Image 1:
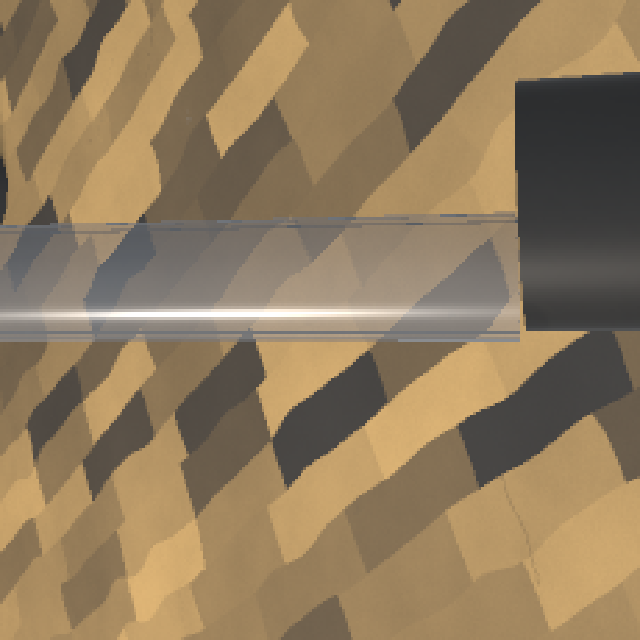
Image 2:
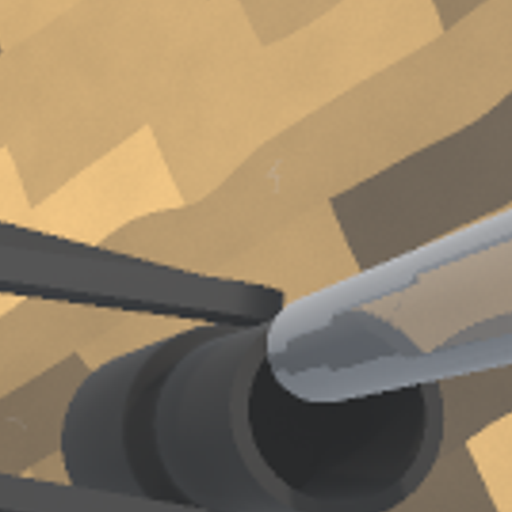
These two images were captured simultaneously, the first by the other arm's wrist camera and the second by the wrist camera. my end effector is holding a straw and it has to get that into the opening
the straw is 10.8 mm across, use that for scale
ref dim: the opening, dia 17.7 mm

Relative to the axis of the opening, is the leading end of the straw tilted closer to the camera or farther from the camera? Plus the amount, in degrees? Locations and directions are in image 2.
2.7 deg farther
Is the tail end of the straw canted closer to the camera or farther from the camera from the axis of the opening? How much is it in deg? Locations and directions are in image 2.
2.7 deg closer
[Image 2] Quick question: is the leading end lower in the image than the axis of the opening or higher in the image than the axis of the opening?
higher
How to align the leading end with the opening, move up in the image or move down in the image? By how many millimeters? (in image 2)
6.5 mm down
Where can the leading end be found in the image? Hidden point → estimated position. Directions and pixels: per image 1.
(518, 277)
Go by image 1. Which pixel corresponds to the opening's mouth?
(521, 205)
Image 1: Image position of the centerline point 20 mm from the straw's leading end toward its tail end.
(278, 279)
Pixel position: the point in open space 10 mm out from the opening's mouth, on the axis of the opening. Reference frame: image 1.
(401, 209)
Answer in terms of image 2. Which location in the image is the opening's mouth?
(337, 412)
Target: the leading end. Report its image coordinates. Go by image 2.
(321, 348)
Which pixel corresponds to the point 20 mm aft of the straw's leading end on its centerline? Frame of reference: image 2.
(382, 329)
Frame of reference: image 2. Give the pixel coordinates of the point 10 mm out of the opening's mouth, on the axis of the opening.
(372, 406)
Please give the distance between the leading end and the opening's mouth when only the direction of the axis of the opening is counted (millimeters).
0.4
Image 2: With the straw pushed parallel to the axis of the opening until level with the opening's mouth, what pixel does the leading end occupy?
(319, 349)
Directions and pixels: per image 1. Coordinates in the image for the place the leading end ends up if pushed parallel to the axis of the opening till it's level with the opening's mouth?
(523, 276)
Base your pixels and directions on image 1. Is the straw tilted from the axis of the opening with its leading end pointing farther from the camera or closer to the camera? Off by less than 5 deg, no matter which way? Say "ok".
ok
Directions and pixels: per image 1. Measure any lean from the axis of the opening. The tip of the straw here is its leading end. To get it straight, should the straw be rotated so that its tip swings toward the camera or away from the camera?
Toward the camera
